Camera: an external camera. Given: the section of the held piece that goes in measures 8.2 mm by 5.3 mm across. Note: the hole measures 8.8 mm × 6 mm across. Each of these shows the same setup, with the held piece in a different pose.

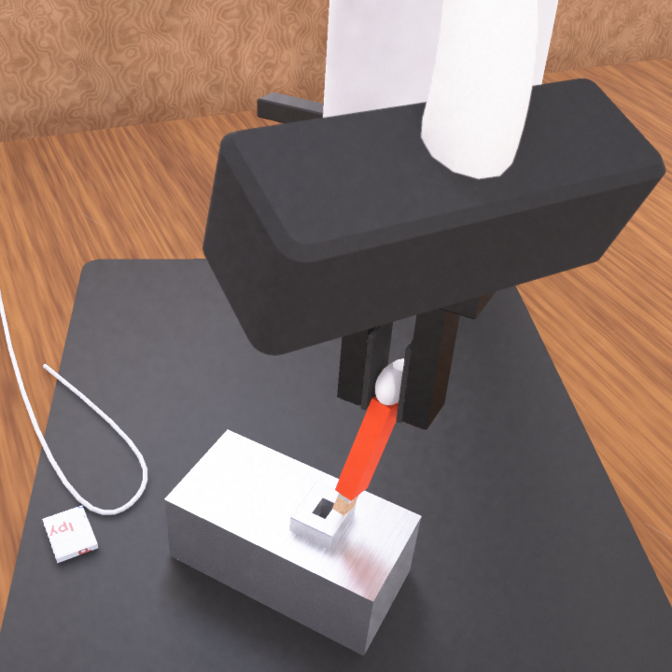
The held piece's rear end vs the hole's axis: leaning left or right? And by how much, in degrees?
right, 13.7 deg
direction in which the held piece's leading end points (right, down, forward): [-0.32, 0.86, 0.39]

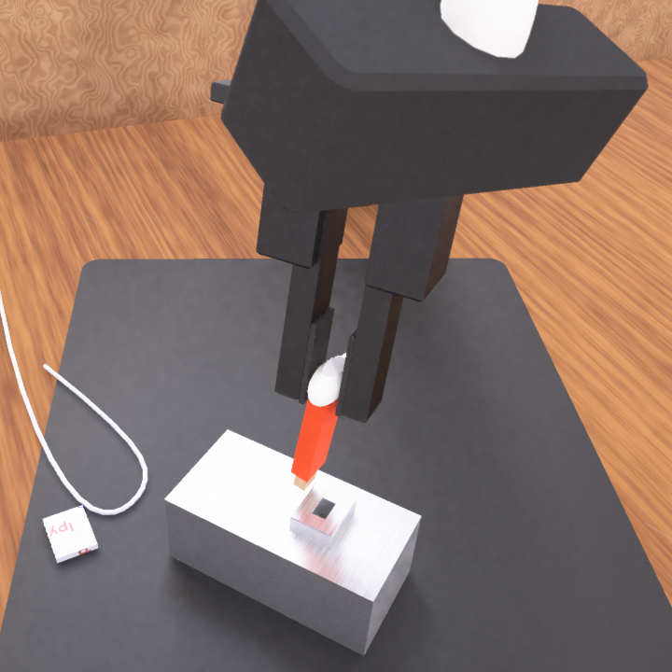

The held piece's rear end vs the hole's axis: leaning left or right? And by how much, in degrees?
right, 6.7 deg
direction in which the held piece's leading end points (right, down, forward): [-0.19, 0.73, 0.66]

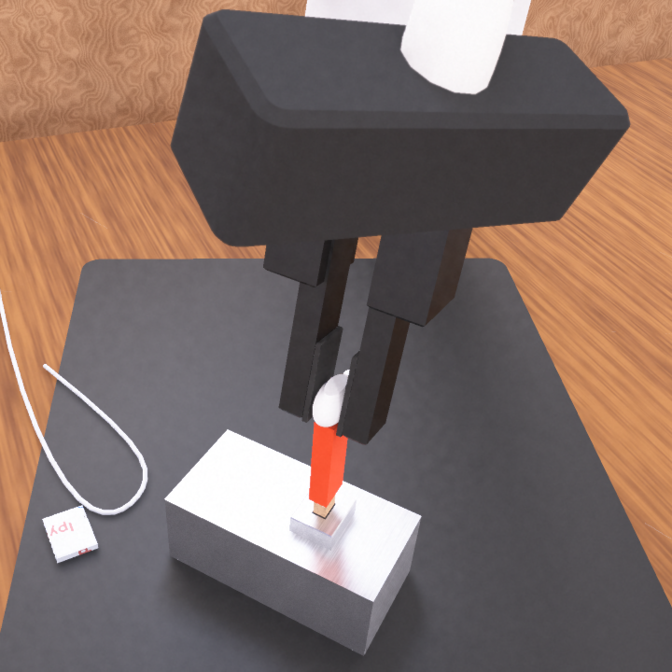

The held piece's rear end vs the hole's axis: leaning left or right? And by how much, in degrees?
0.0 deg
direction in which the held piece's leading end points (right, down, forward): [-0.07, 0.78, 0.62]

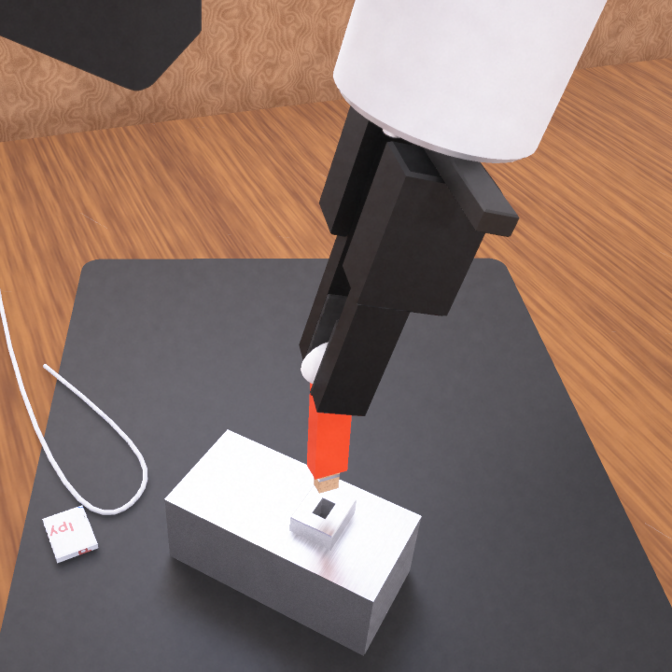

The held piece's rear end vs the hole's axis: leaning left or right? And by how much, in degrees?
left, 1.6 deg
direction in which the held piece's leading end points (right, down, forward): [-0.05, 0.83, 0.56]

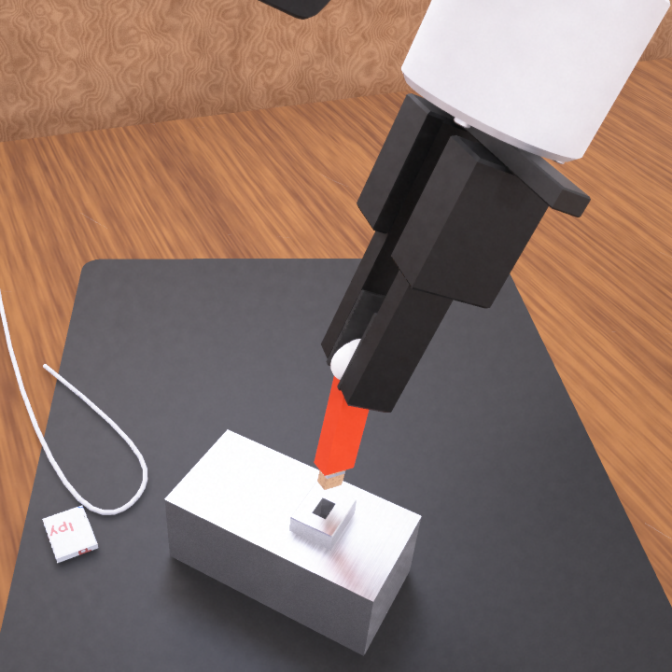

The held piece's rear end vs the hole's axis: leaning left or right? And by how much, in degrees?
right, 6.3 deg
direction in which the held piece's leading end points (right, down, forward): [-0.19, 0.83, 0.52]

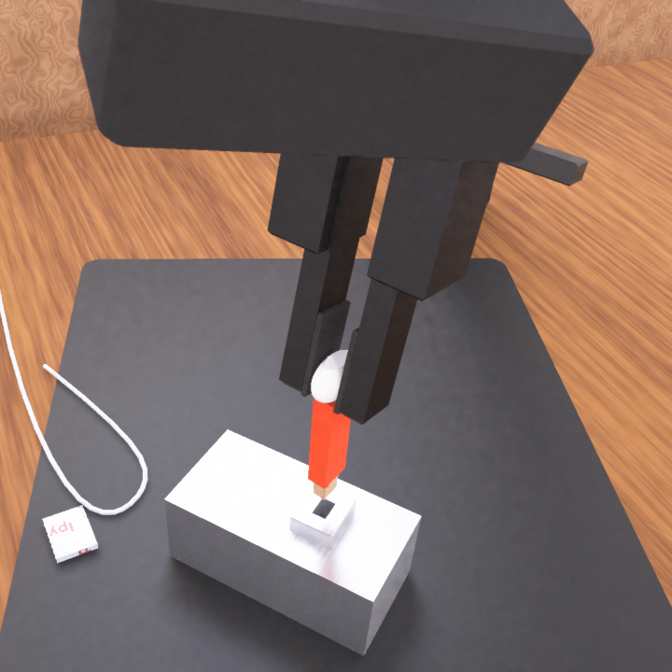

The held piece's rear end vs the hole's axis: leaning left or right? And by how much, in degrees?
0.0 deg
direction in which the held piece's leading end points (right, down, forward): [-0.07, 0.78, 0.62]

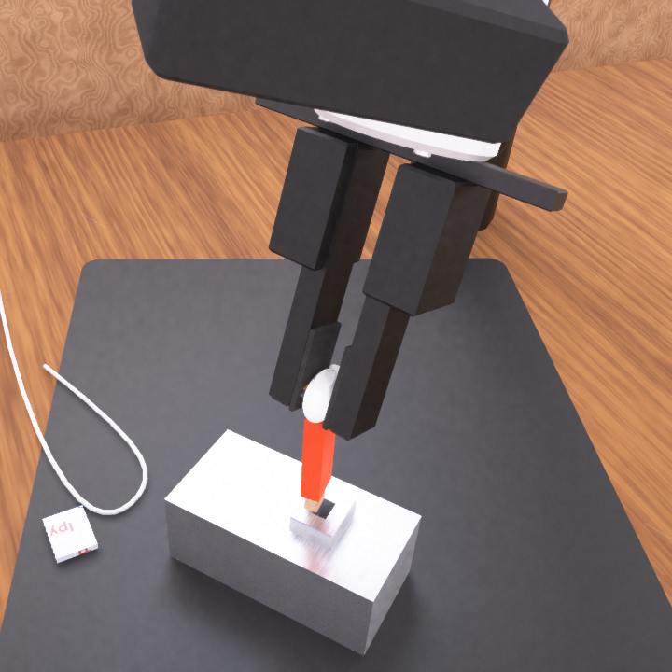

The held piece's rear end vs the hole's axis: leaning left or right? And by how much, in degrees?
left, 0.2 deg
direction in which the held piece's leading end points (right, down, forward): [-0.07, 0.78, 0.63]

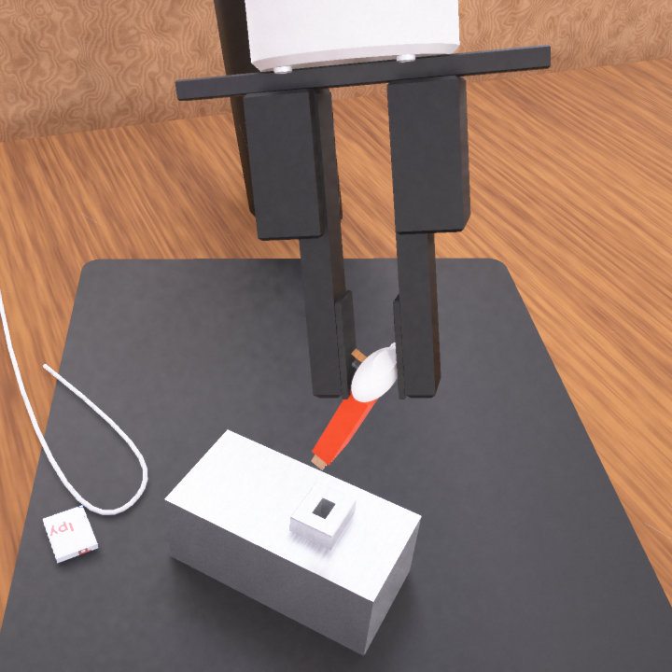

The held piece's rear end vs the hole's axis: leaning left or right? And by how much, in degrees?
right, 14.8 deg
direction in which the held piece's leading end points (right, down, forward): [-0.31, 0.58, 0.76]
